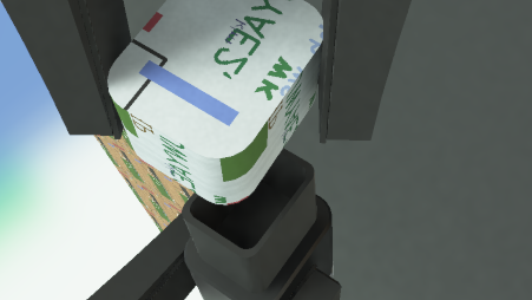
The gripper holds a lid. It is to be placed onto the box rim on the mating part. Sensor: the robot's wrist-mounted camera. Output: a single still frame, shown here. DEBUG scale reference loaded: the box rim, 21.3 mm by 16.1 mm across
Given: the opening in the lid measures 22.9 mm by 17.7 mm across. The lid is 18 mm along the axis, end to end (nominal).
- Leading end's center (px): (225, 112)
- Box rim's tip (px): (248, 191)
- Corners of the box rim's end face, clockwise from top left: (248, 127), (319, 168), (249, 263), (176, 214)
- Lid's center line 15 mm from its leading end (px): (219, 65)
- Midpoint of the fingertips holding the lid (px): (223, 103)
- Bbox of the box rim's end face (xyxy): [176, 127, 319, 263]
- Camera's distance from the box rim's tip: 12.6 cm
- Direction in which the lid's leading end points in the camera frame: [-0.01, 0.44, 0.90]
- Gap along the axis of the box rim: 19.3 mm
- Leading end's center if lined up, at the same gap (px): (235, 134)
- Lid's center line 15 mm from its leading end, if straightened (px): (211, 54)
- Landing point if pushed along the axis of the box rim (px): (239, 171)

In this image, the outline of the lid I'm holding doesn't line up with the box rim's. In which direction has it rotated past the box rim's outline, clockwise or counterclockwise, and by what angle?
Counterclockwise, 2.9°.

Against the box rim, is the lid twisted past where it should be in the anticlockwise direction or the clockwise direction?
anticlockwise

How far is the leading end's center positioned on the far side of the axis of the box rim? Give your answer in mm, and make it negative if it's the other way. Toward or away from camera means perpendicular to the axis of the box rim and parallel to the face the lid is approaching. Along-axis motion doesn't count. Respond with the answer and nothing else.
4.4

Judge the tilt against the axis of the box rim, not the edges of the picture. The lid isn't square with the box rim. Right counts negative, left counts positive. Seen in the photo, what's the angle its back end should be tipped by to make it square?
3.1°

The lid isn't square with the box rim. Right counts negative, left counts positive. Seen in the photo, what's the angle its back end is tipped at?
-3.1°

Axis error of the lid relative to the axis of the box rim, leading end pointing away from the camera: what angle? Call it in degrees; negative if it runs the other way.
8.0

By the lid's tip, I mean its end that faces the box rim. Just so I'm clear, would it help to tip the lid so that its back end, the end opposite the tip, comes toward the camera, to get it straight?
No

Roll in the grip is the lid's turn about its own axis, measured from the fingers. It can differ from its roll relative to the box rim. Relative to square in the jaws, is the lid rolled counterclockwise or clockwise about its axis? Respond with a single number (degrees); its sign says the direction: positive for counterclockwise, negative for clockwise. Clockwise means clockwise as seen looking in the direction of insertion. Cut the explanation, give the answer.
-31.0
